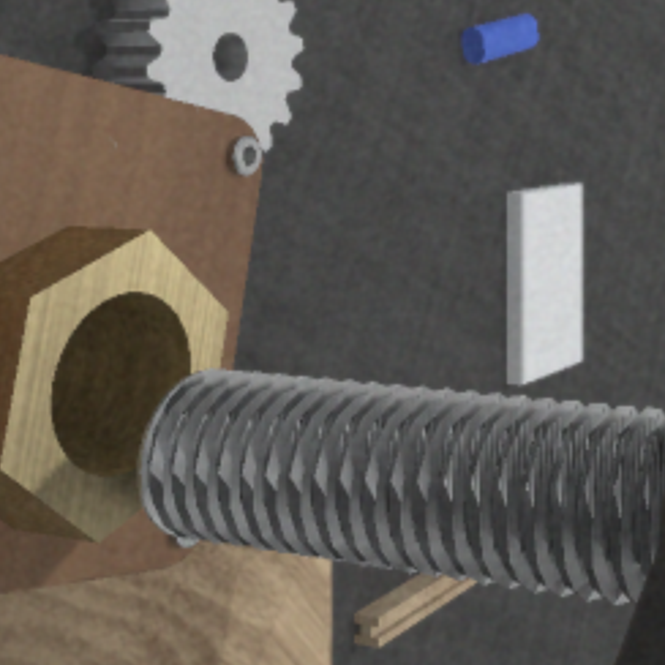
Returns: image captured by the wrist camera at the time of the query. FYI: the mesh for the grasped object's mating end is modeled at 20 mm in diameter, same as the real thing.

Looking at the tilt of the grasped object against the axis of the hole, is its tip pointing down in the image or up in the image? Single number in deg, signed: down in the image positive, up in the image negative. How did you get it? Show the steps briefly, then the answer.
Tip at (194, 451)
50 mm back along its center line: (565, 495)
If it were straight, that would be at (562, 497)
The difference has a component of 2.3 px up in the image
At about 9.94 px/mm, that's 2.3 / 9.94 = 0.2 mm
Its tail end leans asin(0.2 / 50) = 0° that way
=> 0

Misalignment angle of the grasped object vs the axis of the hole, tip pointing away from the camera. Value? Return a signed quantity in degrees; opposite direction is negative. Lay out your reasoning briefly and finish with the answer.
If it were straight, the grasped object would be seen about 48° from end-on
It's seen about 49° from end-on
Its tail end leans 49 - 48 = 1° away from the camera, so its tip points towards the camera
=> -1

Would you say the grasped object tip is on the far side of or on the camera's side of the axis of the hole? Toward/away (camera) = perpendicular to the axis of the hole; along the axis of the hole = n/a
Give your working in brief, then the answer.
Tip at (194, 451), hole at (125, 382)
Gap along the axis ≈ 3.1 mm
Pushed straight in, it lands at (174, 448)
Its miss has a component of 63.6 px away from the camera
Scale that way ≈ 6.18 px/mm
Offset = 63.6 / 6.18 = 10.3 mm
=> far side

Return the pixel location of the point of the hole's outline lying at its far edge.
(187, 391)

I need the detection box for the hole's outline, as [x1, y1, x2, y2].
[50, 292, 190, 476]

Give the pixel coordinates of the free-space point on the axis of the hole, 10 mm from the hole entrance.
(192, 390)

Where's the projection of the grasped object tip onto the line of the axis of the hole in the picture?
(145, 385)
